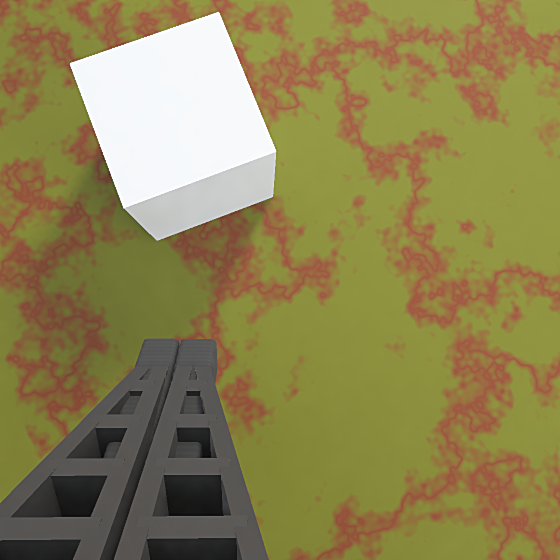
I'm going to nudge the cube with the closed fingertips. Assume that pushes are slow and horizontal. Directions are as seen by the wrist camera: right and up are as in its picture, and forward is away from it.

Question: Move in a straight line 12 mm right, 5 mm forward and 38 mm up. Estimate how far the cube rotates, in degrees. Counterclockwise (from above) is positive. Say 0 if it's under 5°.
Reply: 21
